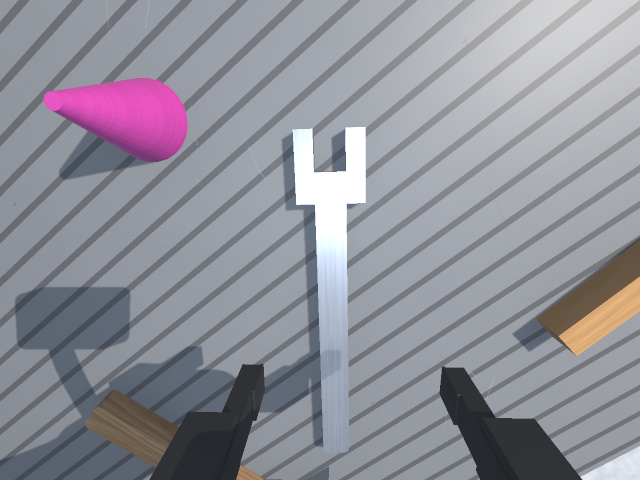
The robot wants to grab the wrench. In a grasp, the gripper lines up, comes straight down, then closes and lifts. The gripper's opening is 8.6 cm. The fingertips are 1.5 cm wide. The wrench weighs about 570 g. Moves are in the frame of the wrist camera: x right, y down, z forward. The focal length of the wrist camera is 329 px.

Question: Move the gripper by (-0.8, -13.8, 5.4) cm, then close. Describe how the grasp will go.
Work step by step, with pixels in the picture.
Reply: Open fingertips: (266, 133) and (397, 132)
Their height above the table: 0.5 cm
Way in: clear.
The fingers overlap it by 0.7 cm from their tips.
Width at the pads: 4.5 cm
Once gripped, the pads press on it head-on.
Weight: about 570 g
Center of mass: (332, 292), 11.0 cm horizontally from the middle of where it's gripped
That's more twist than the pads can resist.
Answer: It swings in the fingers, since they grip too far from its center of mass.
